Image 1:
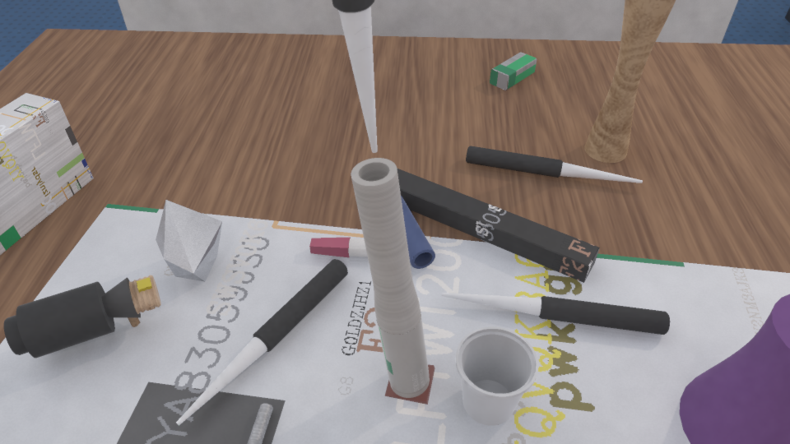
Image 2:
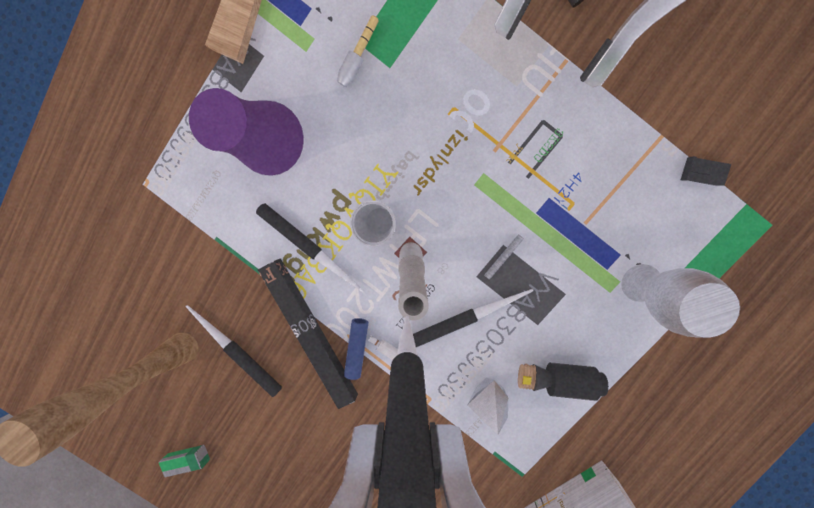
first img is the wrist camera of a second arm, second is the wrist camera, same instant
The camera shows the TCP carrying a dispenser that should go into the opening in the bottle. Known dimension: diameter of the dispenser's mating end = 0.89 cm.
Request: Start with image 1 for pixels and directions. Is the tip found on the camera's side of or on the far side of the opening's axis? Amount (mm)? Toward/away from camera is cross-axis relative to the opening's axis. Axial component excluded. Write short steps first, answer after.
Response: Image 1: tip at (374, 151), opening at (373, 171)
Image 2: tip at (407, 317), opening at (413, 306)
Let g be the gap along the axis, d the offset away from image 1's camera, and s the offset to the right in image 1
s ≈ 1.3 mm
In image 1 it looks 6.5 mm out along the axis: 0.81 g + 0.59 d = 6.5
In image 2 it looks 5.4 mm out along the axis: 0.36 g + 0.85 d - 0.39 s = 5.4
Solving: g = 4.3 mm, d = 5.1 mm
So: 5.1 mm to the far side

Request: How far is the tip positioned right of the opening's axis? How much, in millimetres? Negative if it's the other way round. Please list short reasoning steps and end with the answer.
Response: Tip at (374, 151), opening at (373, 171)
Gap along the axis ≈ 4.2 mm
Pushed straight in, it lands at (376, 161)
Its miss has a component of 4.0 px right
Scale that way ≈ 3.05 px/mm
Offset = 4.0 / 3.05 = 1.3 mm
So: +1.3

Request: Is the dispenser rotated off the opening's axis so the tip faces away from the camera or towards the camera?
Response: Away
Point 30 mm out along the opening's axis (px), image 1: (359, 89)
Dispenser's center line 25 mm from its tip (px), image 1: (365, 84)
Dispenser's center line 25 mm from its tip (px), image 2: (407, 338)
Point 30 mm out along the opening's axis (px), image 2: (414, 332)
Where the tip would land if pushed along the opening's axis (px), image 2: (407, 314)

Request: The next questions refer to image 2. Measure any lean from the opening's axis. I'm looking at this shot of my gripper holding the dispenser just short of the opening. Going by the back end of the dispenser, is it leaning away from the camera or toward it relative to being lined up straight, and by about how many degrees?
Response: Toward the camera, 3°
